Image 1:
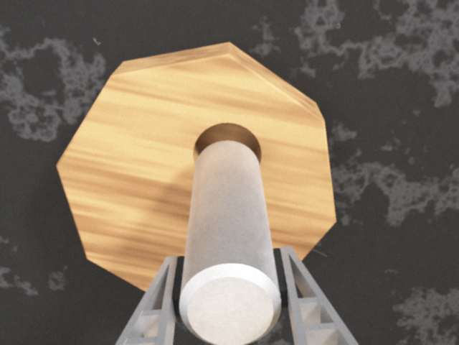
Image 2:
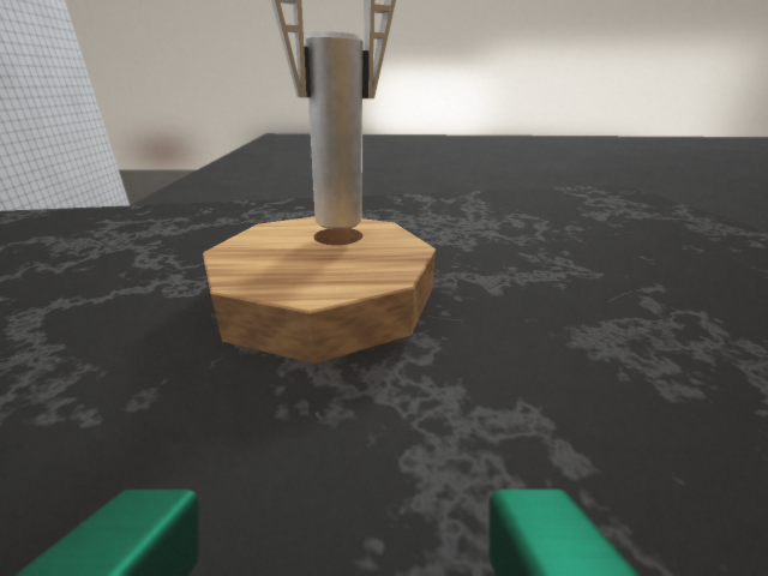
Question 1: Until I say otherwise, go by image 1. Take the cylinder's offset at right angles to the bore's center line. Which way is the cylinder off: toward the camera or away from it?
Away from the camera, 2.2 mm.
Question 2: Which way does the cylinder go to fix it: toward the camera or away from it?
Toward the camera, 2.2 mm.
